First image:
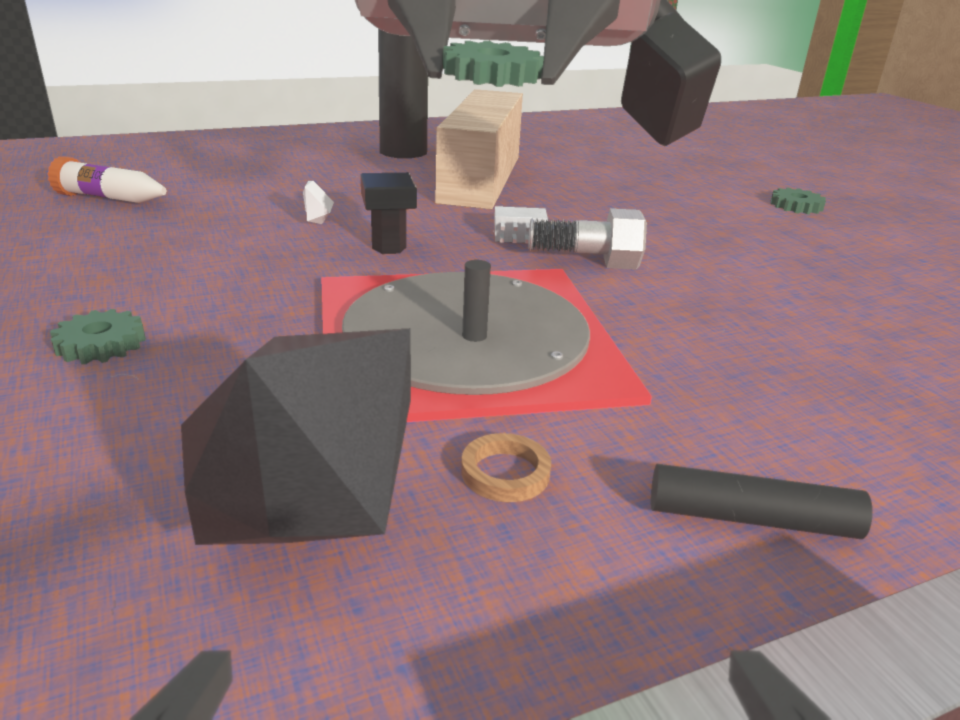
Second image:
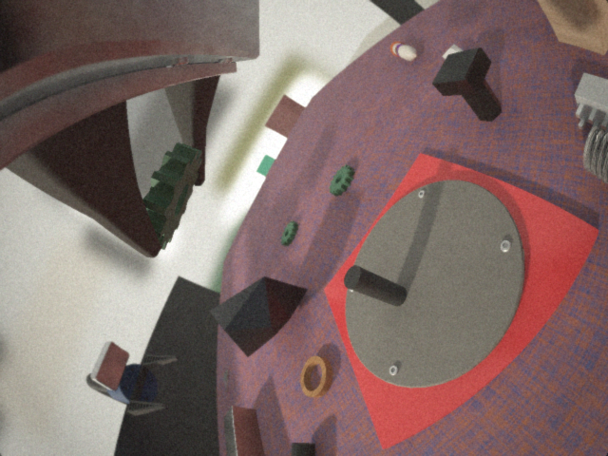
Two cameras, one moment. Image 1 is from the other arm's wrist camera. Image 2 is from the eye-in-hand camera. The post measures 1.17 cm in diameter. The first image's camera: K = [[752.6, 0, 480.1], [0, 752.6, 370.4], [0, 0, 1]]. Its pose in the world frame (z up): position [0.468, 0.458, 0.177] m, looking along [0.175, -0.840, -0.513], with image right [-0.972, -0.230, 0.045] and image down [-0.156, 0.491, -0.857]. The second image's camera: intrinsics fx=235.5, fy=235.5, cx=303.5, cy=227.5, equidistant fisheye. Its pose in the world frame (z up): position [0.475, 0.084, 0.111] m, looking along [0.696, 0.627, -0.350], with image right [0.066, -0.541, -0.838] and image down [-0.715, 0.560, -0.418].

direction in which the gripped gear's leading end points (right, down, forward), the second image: [0.87, 0.35, 0.34]

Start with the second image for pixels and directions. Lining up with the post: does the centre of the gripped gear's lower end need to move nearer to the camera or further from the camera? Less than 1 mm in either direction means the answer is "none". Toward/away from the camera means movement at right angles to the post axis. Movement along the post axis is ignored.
further
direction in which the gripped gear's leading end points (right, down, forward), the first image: [-0.07, 0.82, 0.57]
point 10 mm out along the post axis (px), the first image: (478, 243)
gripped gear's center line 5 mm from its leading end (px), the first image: (493, 60)
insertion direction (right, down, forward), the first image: [-0.04, 0.86, 0.51]
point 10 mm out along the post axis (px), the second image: (335, 269)

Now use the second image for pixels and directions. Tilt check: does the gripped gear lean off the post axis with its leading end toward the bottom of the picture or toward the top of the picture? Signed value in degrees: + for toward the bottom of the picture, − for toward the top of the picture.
-4

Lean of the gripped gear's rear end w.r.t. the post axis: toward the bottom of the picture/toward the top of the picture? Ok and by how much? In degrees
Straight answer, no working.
4 degrees down
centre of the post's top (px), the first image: (477, 264)

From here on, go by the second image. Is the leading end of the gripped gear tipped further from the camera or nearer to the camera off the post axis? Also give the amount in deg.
1 degree nearer

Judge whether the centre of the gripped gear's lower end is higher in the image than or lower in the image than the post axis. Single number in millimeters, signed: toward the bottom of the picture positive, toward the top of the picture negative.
1
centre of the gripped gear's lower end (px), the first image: (491, 73)
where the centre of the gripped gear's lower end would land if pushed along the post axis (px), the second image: (353, 278)
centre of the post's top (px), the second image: (351, 276)
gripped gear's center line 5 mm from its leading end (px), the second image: (169, 195)
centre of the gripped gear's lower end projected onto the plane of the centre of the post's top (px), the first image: (482, 264)
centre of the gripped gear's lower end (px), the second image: (181, 200)

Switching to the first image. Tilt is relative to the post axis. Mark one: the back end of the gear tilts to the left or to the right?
right
